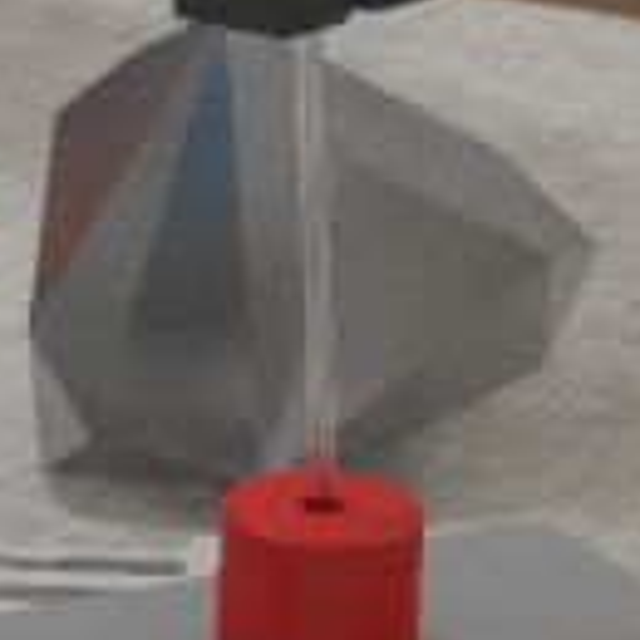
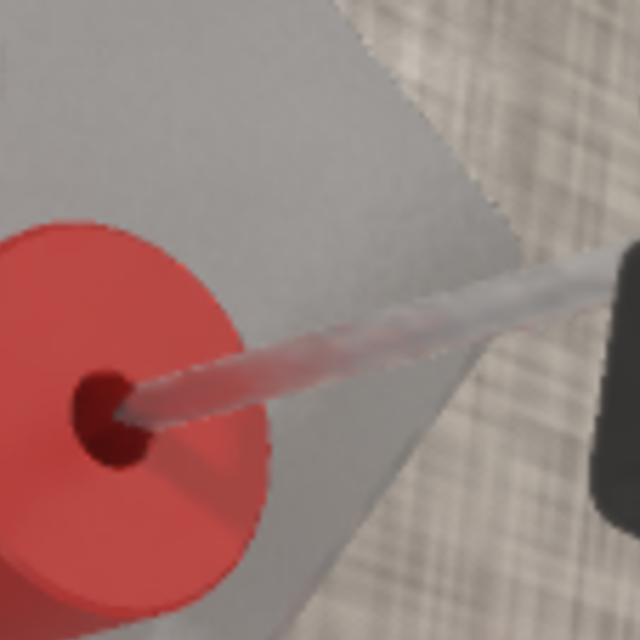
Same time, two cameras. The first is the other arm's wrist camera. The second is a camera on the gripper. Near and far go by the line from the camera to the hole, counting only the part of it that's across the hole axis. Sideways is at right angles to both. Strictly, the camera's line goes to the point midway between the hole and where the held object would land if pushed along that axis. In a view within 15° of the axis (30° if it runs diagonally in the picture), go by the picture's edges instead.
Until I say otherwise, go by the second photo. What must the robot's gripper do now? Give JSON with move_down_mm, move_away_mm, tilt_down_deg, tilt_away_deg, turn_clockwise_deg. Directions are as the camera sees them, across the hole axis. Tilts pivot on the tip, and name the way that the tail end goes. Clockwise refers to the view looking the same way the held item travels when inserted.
{"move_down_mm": 0.1, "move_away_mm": -0.1, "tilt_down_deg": -2, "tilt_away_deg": 5, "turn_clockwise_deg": 0}
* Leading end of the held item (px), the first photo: (324, 501)
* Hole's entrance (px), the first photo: (323, 504)
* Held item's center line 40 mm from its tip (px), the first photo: (309, 53)
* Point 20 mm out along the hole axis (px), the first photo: (334, 281)
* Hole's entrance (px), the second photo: (113, 419)
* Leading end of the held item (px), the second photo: (116, 415)
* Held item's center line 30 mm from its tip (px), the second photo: (507, 305)
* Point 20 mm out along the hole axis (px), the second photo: (381, 321)
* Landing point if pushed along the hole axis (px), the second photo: (114, 416)
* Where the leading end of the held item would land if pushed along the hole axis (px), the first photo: (324, 503)
